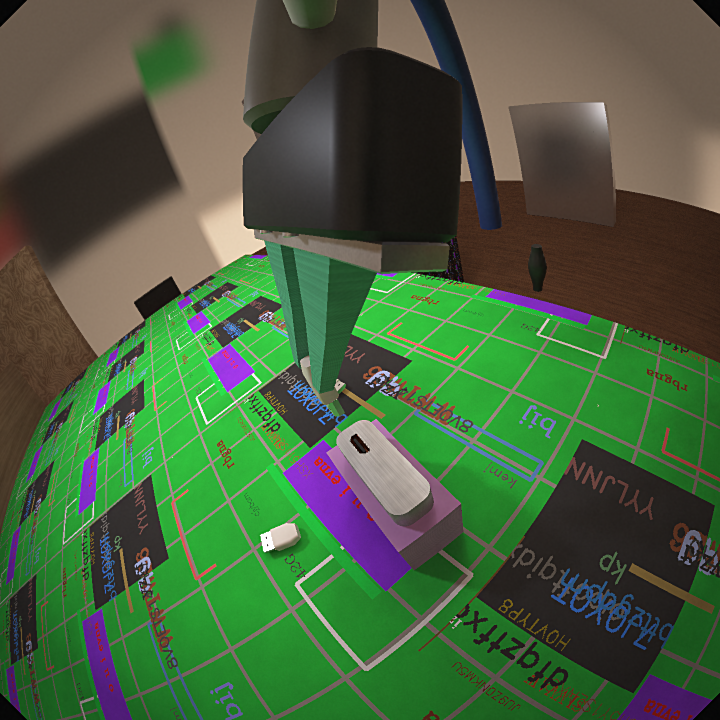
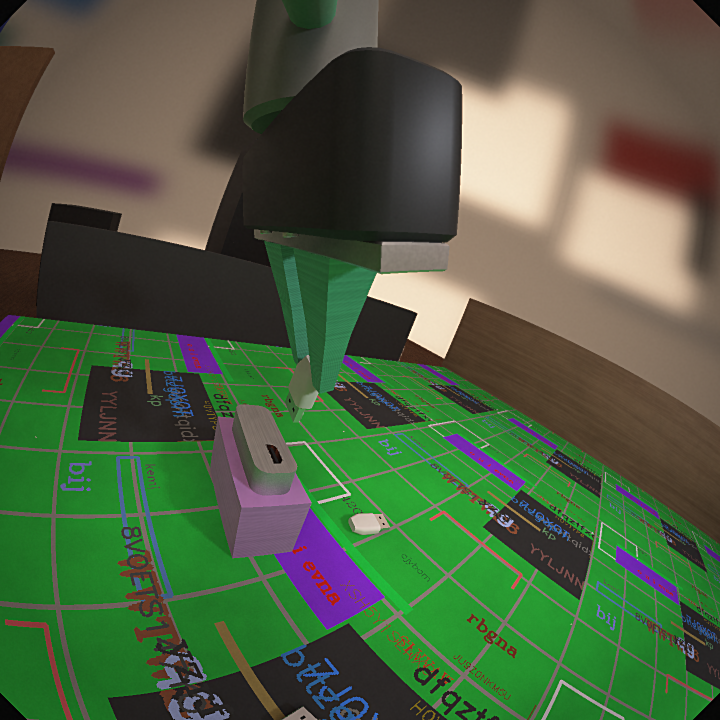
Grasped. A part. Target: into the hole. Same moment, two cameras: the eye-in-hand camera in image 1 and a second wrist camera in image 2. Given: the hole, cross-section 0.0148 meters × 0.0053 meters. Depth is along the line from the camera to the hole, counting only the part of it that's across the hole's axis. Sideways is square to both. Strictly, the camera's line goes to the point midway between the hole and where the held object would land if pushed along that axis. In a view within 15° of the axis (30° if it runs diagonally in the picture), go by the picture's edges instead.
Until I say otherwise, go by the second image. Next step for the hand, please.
Swing the part's tail end 4° to the left and 8° away from the viewer, pivoting on its bottom. Shift the part 2.8 mm to the left and 1.9 mm away from the viewer. Then push it straight in.
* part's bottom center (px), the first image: (335, 409)
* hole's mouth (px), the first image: (358, 444)
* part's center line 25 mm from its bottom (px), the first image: (310, 366)
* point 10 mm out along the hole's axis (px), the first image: (352, 433)
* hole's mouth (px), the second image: (274, 453)
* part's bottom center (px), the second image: (293, 412)
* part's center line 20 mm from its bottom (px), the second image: (308, 377)
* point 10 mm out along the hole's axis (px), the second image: (279, 438)
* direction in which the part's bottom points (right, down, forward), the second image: [-0.42, 0.83, 0.37]
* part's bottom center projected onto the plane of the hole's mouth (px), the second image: (279, 457)
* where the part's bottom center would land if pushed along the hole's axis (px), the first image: (353, 442)
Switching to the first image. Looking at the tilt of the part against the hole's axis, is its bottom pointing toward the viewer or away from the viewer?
toward
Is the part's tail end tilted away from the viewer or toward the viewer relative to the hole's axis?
away
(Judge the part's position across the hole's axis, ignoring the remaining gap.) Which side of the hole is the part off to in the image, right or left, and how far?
Left, 2.0 mm
